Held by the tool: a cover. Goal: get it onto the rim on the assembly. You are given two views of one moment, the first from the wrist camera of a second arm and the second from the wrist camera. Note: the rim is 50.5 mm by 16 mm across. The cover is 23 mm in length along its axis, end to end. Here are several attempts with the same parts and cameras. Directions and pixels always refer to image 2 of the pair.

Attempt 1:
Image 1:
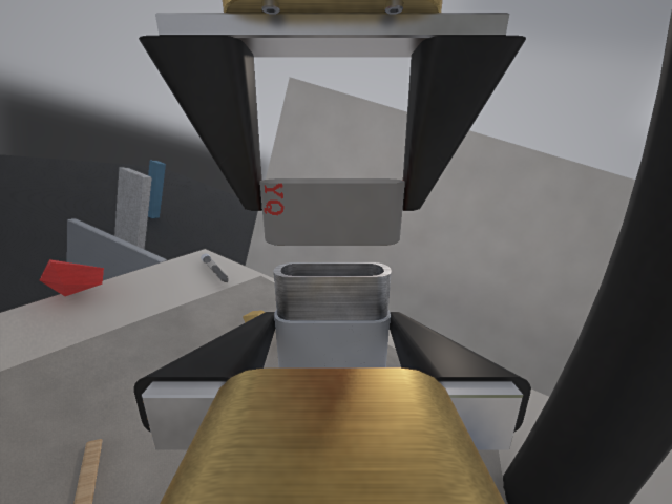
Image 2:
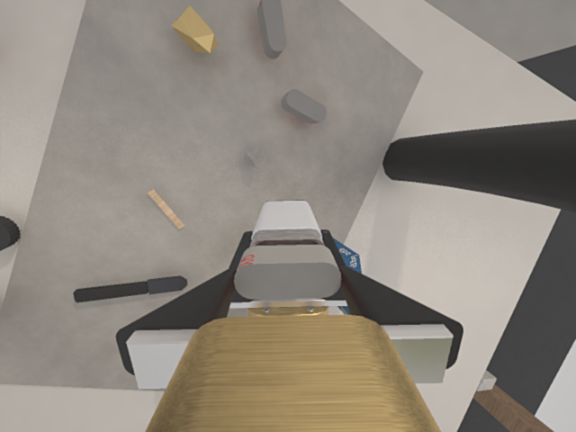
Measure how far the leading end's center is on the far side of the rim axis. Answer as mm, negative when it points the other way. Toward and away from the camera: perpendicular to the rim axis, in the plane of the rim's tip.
0.0
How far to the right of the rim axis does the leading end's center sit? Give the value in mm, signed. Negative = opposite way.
0.0
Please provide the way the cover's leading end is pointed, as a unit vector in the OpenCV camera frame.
[0.00, -0.30, 0.96]
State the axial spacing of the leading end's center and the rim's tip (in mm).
13.9 mm

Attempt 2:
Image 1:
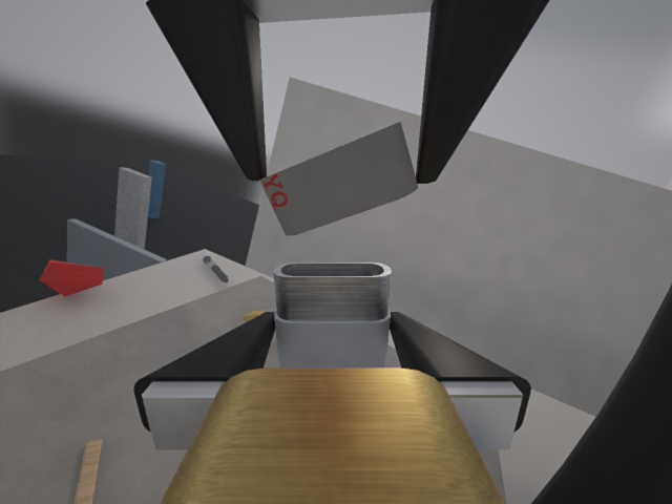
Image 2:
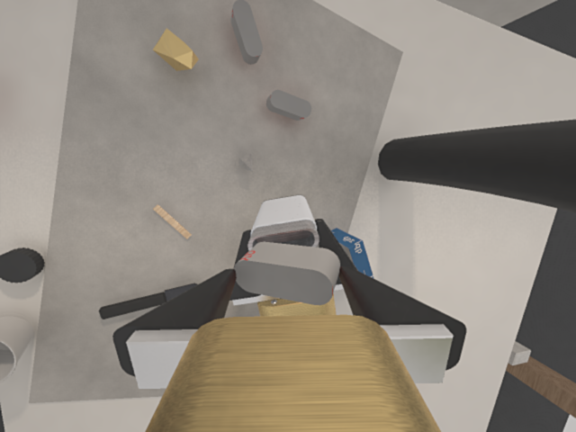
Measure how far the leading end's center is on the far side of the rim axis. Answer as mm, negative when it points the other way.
+0.5
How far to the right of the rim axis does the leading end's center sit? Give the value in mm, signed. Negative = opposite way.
+6.4
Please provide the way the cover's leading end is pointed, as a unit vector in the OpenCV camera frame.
[0.35, -0.35, 0.87]
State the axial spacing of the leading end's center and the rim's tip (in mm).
25.8 mm

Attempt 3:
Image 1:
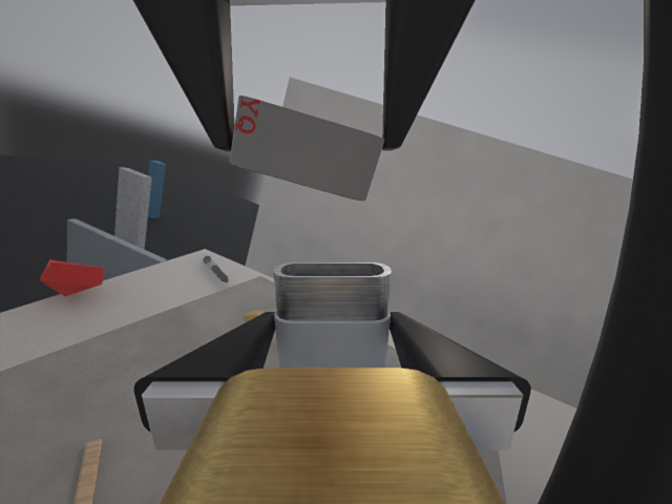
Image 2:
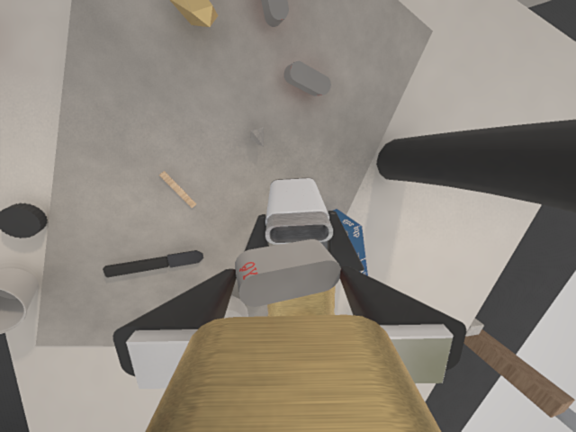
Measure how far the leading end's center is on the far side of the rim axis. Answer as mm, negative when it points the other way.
-4.1
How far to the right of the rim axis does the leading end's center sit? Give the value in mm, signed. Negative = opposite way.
-13.0
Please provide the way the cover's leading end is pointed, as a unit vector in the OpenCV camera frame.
[-0.27, -0.41, 0.87]
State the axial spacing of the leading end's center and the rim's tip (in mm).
36.6 mm

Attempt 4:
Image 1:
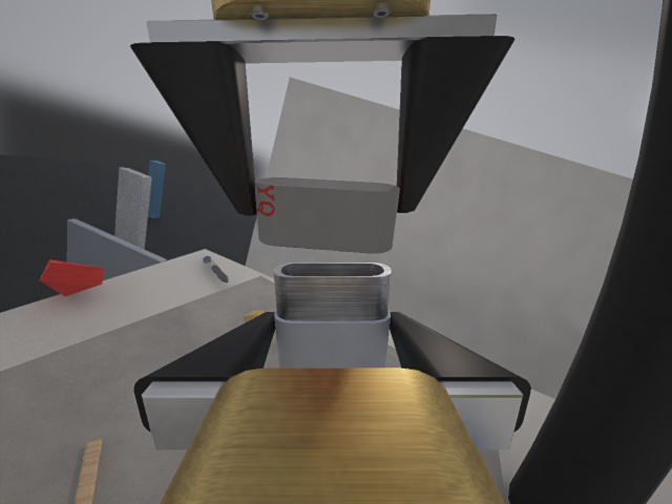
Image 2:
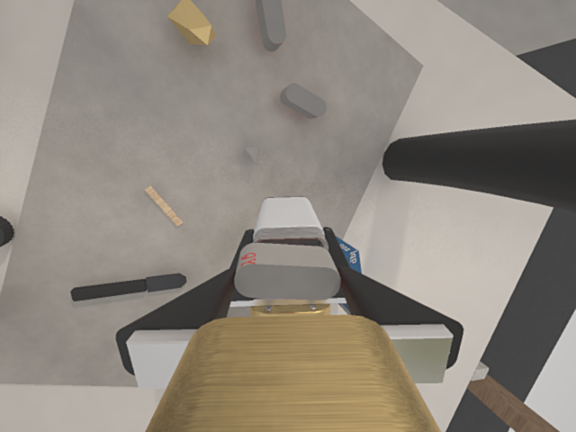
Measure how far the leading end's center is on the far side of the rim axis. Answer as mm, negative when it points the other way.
+0.1
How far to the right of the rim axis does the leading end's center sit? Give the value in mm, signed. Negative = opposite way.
-3.1
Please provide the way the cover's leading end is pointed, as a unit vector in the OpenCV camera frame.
[-0.06, -0.37, 0.93]
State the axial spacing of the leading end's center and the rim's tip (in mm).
12.9 mm

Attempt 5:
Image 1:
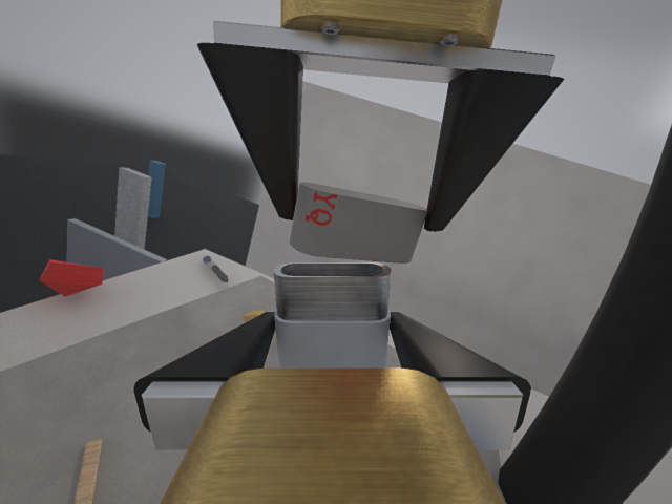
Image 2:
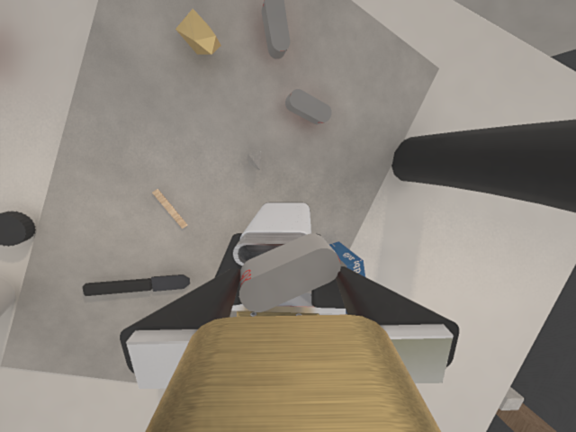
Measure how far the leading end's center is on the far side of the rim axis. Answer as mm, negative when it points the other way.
-2.3
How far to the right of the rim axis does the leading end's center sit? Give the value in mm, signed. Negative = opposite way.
+8.6
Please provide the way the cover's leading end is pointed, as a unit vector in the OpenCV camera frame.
[-0.14, -0.27, 0.95]
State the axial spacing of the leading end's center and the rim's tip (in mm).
8.3 mm
